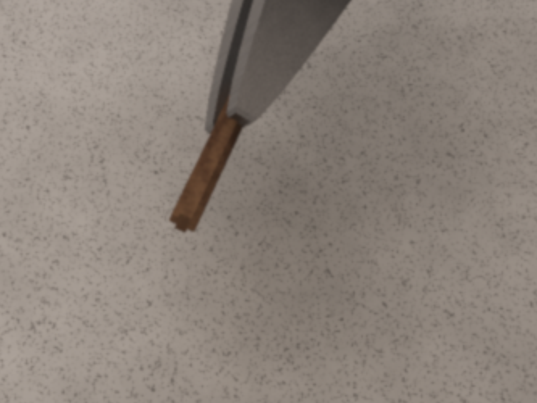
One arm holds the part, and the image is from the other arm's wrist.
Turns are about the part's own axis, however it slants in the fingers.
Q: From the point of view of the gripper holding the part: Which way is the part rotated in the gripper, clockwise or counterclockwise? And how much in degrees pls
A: 17° clockwise
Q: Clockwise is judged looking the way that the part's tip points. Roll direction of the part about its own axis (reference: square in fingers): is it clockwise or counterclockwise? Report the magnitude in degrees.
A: 17° clockwise
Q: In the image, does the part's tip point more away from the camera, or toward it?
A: toward
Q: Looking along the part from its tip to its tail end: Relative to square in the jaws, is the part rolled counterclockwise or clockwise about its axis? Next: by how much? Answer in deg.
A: 17° counterclockwise
